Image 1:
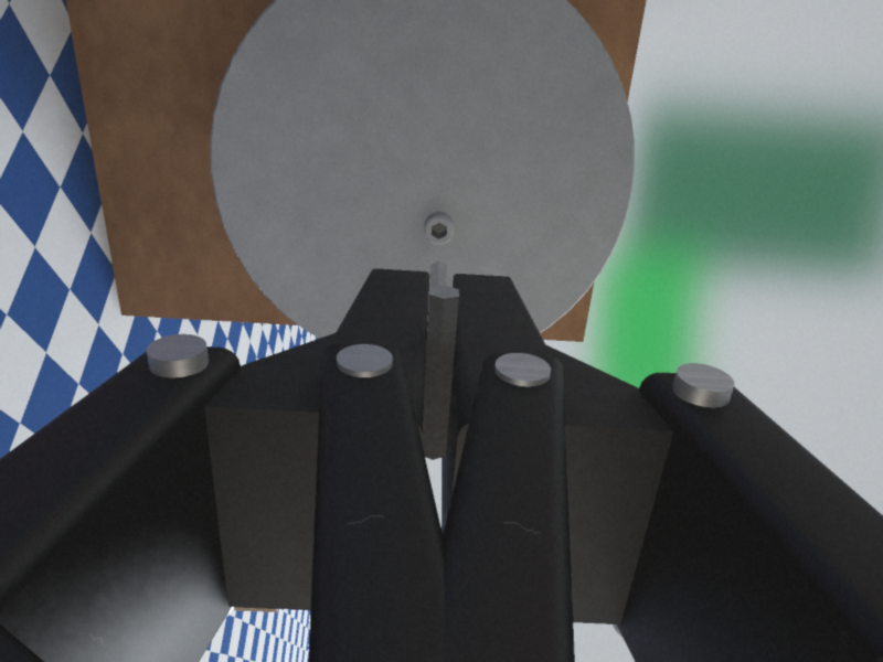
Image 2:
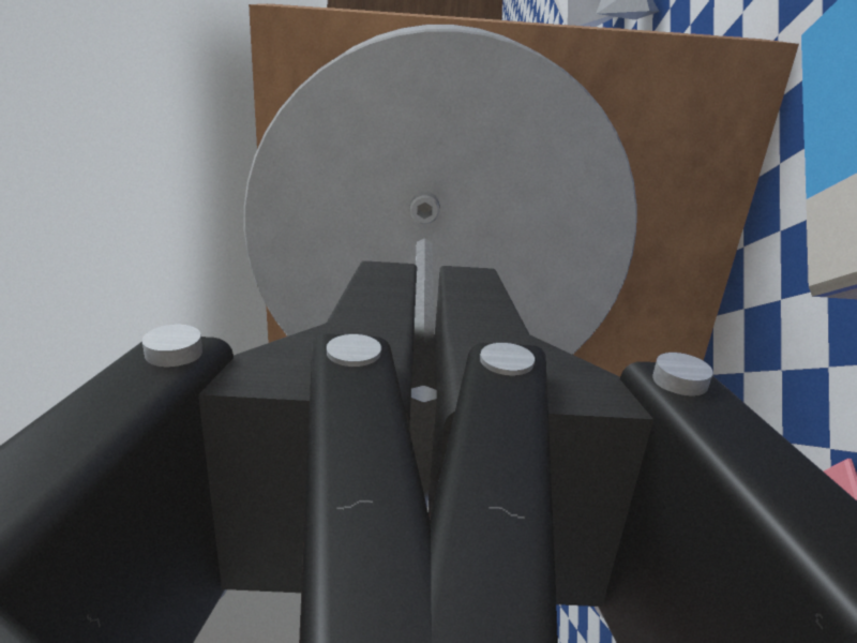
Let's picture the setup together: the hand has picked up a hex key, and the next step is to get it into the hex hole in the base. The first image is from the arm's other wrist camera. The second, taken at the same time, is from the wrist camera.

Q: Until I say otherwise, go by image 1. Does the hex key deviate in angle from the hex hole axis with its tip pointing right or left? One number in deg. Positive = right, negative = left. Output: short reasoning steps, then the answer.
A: Tip at (438, 268)
50 mm back along its center line: (433, 441)
If it were straight, that would be at (435, 441)
The difference has a component of 2.2 px left
At about 9.34 px/mm, that's 2.2 / 9.34 = 0.2 mm
Its tail end leans asin(0.2 / 50) = 0° that way
Answer: 0
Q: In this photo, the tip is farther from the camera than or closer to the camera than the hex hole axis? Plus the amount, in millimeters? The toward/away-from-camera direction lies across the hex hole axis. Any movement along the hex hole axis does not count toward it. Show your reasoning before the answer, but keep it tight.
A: Image 1: tip at (438, 268), hex hole at (439, 231)
Image 2: tip at (424, 246), hex hole at (424, 210)
Let g be the gap along the axis, d the offset away from image 1's camera, and s the offset to the right in image 1
s ≈ 0.0 mm
In image 1 it looks 6.5 mm out along the axis: 0.32 g + 0.95 d = 6.5
In image 2 it looks 6.3 mm out along the axis: 0.3 g - 0.95 d + 0.01 s = 6.3
Solving: g = 20.6 mm, d = -0.1 mm
Answer: closer, 0.1 mm
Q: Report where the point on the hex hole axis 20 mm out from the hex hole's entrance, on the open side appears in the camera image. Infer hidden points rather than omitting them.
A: (438, 267)
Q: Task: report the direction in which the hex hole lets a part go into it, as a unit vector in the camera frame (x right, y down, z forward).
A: [0.00, -0.46, 0.89]
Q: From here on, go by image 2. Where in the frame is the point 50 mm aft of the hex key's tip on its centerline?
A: (422, 408)
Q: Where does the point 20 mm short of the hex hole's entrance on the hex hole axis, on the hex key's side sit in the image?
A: (423, 244)
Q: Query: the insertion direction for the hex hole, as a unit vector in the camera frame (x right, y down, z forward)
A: [0.00, -0.46, 0.89]
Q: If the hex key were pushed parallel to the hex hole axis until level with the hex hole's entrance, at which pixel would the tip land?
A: (424, 211)
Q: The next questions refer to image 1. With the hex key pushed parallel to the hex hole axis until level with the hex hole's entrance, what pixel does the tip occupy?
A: (438, 230)
